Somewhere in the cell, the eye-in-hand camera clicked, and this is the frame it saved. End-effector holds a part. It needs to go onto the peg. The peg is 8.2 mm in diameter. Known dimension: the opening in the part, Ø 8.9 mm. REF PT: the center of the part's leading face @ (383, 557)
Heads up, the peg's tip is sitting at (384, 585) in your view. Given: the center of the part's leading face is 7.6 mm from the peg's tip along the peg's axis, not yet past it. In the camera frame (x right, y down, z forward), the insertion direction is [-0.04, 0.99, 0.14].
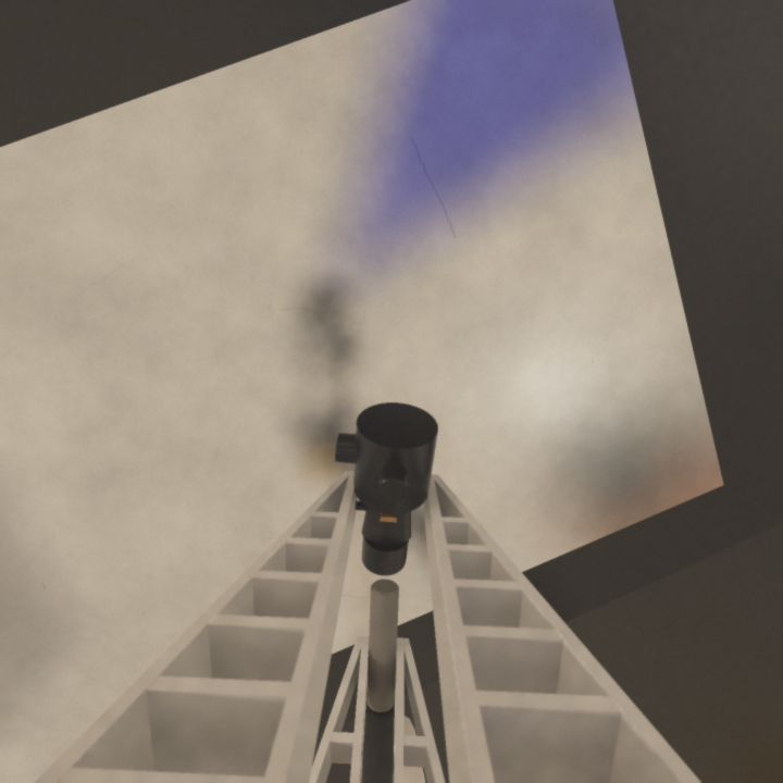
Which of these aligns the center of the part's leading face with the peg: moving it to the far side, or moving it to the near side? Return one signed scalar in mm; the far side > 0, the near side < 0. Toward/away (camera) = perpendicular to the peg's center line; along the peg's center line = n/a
-1.6
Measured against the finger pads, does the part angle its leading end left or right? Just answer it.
left
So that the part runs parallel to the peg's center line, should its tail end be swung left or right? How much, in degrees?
left, 3 deg
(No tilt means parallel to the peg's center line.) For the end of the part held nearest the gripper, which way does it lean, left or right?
right
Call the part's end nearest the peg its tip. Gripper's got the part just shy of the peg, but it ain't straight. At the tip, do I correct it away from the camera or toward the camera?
Toward
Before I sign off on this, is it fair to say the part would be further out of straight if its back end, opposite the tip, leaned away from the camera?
No
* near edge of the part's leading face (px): (382, 576)
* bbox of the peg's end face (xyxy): [372, 579, 397, 592]
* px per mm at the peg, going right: 3.5
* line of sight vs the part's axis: 41 deg
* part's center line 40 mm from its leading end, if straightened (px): (388, 420)
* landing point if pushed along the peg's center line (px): (382, 582)
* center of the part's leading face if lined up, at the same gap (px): (385, 560)
